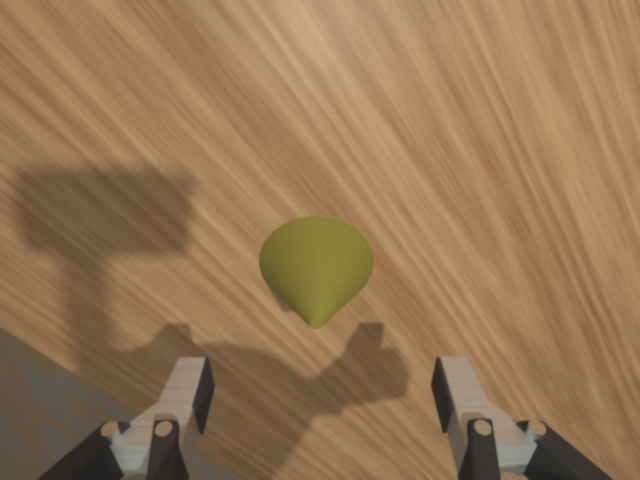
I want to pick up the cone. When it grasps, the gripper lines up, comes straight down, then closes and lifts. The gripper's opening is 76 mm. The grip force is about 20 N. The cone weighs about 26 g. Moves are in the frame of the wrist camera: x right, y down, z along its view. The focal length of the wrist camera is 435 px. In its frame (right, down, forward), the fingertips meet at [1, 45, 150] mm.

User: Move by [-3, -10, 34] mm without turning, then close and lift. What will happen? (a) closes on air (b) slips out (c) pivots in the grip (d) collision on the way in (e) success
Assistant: b

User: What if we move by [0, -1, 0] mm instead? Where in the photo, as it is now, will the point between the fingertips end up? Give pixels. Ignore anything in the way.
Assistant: [323, 367]

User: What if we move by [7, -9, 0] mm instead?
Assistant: [342, 344]
